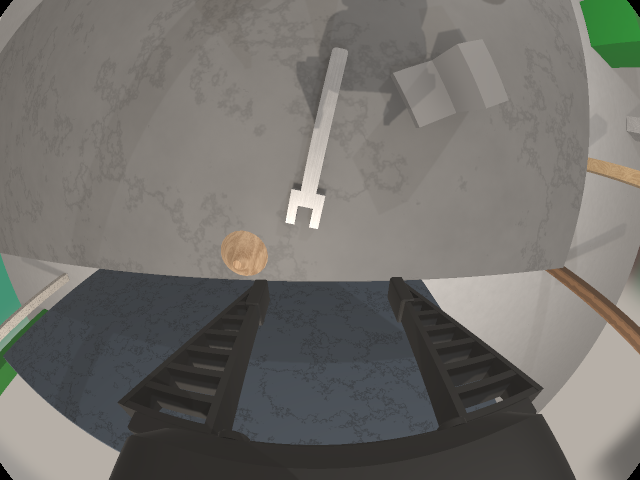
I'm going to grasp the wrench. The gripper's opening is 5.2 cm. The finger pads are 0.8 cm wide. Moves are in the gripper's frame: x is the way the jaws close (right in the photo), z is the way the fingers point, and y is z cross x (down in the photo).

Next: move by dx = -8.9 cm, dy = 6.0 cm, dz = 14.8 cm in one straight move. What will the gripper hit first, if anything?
The cone
